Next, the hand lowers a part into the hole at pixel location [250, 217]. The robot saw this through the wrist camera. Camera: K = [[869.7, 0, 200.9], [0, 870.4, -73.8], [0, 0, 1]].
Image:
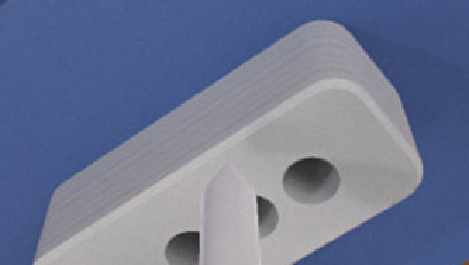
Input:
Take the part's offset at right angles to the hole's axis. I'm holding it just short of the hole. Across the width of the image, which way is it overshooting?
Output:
To the left.
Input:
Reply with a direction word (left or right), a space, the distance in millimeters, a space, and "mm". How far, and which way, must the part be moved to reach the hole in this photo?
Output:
right 4.3 mm
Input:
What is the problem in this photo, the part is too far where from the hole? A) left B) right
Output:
A
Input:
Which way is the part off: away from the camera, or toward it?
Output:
toward
